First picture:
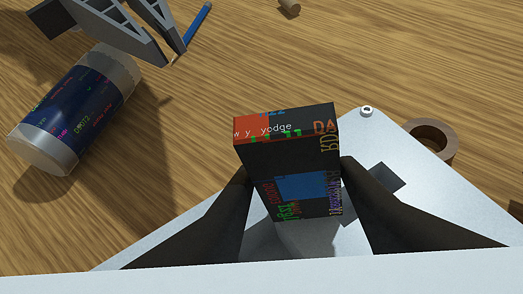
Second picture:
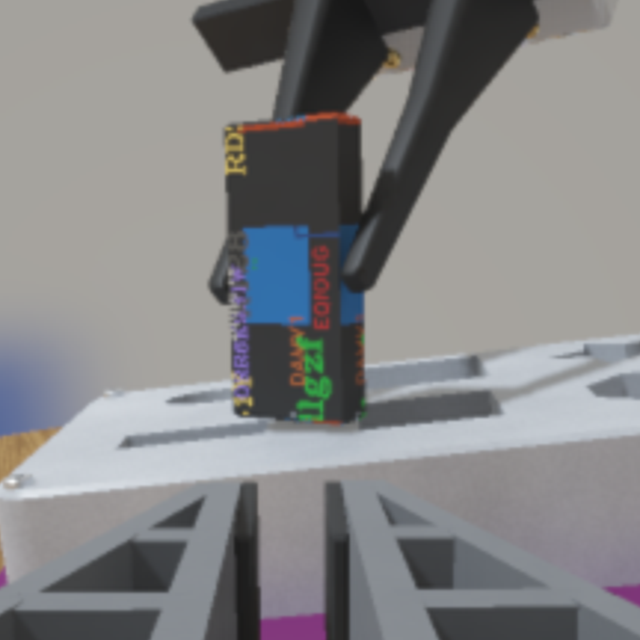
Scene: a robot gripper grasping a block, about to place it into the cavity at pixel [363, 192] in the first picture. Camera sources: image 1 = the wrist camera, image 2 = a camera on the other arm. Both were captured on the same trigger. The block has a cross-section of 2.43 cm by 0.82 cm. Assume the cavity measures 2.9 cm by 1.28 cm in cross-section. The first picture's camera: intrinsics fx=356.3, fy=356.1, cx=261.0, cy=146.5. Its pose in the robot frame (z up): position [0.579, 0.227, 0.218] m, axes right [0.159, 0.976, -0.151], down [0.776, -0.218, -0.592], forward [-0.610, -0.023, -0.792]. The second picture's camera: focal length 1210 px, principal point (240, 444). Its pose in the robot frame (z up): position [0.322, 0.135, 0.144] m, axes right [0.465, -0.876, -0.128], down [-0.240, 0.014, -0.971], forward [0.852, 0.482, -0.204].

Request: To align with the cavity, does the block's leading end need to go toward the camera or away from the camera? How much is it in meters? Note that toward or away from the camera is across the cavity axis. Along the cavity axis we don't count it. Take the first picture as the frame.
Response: Away, 0.0090 m
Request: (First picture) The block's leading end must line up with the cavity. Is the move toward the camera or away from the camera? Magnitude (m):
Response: Away, 0.0090 m
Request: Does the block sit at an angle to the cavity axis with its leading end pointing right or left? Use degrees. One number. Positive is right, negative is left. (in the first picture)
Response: 3
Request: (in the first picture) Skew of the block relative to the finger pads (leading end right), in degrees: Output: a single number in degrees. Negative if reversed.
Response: 5
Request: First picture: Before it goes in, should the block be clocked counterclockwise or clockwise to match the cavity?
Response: counterclockwise
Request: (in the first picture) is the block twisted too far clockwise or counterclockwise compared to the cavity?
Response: clockwise
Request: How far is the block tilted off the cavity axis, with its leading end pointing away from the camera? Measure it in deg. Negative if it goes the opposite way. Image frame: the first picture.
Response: 5
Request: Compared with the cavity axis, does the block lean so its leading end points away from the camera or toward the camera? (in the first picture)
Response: Away
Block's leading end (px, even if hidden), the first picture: (306, 208)
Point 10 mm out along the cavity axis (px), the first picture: (366, 178)
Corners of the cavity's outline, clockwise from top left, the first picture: (321, 201), (381, 161), (406, 184), (344, 227)
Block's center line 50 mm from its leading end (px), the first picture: (285, 131)
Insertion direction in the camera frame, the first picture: [0.15, 0.59, 0.79]
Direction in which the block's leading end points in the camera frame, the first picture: [0.21, 0.52, 0.83]
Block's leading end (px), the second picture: (298, 418)
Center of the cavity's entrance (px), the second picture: (193, 434)
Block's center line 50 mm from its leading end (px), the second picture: (291, 144)
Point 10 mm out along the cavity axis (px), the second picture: (186, 384)
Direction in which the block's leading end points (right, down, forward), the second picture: [0.03, 0.98, 0.17]
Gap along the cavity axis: 0.0021 m
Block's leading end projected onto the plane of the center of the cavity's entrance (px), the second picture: (299, 429)
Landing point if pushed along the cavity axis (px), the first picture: (306, 211)
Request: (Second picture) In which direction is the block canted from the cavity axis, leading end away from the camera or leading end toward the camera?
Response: Toward
